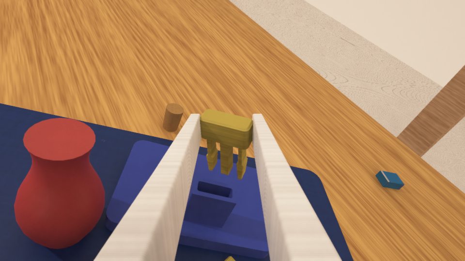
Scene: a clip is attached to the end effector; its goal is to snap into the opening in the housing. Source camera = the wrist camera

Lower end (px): (227, 170)
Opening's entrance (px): (215, 189)
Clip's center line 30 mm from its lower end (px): (226, 131)
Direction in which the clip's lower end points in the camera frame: [0.00, 0.77, 0.64]
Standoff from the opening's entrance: 22.5 mm
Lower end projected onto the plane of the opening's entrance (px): (215, 193)

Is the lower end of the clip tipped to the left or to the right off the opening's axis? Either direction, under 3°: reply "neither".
Right

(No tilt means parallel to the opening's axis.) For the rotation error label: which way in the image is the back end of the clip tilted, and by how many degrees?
Left, 18°

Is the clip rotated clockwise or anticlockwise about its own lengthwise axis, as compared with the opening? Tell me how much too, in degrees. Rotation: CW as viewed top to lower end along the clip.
Clockwise, 21°

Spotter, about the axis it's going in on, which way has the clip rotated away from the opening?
Clockwise

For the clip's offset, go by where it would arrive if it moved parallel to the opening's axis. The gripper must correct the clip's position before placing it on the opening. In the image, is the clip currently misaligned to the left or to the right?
To the right

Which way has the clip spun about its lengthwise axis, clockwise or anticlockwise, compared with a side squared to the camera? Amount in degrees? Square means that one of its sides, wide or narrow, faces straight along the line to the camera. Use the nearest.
Clockwise, 23°

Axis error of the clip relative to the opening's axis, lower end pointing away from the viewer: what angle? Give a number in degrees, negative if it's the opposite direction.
8

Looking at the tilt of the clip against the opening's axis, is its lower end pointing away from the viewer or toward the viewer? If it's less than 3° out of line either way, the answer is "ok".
Away

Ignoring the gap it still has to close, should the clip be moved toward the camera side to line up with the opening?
No

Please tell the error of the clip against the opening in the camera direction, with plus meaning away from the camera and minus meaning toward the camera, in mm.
-2.8 mm

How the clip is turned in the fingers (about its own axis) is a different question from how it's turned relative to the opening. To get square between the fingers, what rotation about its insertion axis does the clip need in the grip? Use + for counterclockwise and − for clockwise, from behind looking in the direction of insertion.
22°

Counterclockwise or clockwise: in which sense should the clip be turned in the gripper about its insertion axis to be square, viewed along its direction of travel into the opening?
Counterclockwise
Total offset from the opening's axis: 3.0 mm
